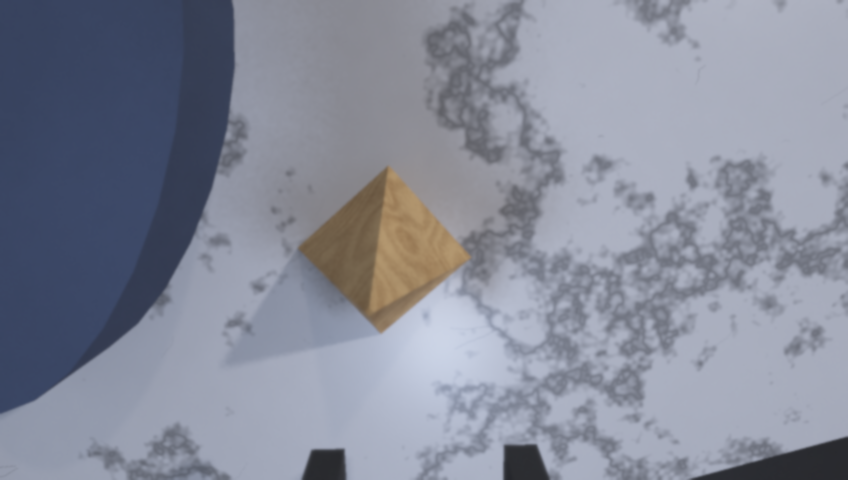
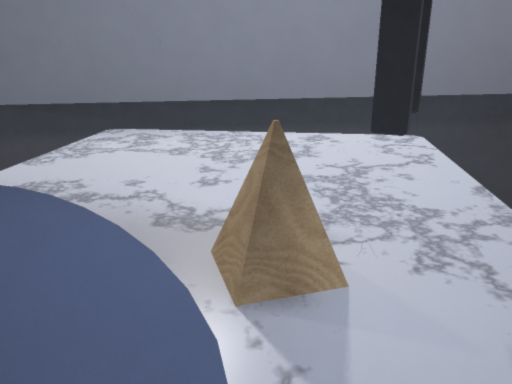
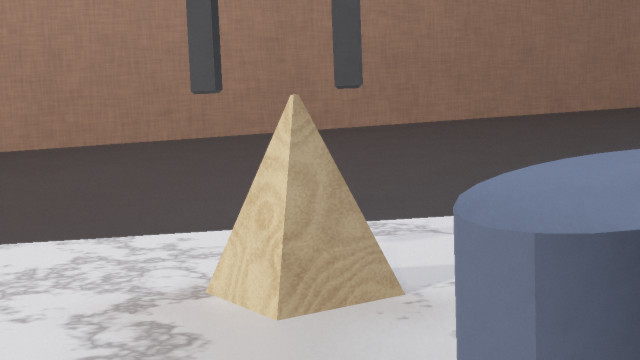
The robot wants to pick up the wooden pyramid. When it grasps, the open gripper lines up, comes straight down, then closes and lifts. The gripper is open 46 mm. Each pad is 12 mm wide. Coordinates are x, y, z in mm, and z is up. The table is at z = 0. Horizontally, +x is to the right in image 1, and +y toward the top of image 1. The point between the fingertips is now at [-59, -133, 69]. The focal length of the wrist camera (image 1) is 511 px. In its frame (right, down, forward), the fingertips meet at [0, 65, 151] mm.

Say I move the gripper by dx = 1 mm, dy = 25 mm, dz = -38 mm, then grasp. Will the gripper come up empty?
Yes.

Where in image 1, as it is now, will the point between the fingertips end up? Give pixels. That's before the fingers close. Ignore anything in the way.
[426, 330]

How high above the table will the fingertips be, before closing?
30 mm

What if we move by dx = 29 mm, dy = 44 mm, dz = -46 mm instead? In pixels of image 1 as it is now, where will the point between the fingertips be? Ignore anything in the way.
[501, 273]

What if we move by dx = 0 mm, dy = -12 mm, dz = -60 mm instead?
[422, 395]
